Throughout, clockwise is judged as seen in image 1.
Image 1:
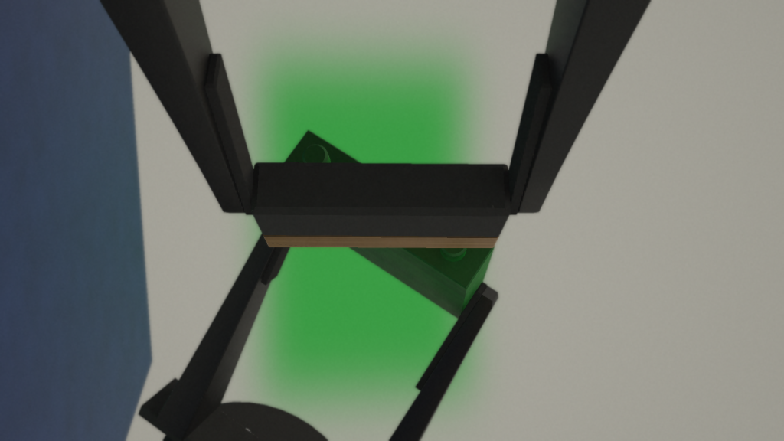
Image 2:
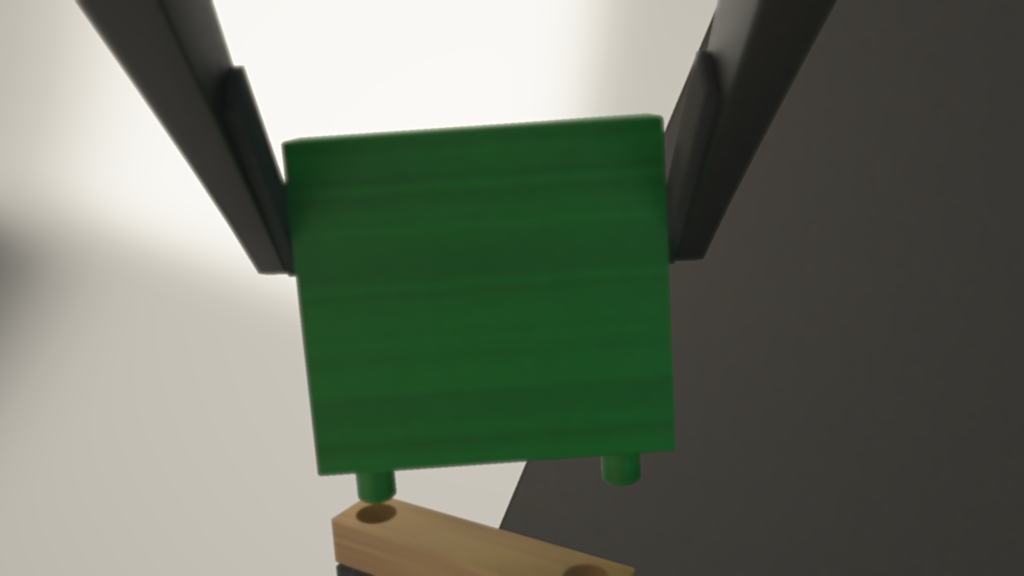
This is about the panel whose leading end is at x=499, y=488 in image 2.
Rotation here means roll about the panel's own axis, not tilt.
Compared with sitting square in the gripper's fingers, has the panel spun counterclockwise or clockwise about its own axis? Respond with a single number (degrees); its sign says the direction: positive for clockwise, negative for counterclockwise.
0.0
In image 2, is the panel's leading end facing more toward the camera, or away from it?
Away
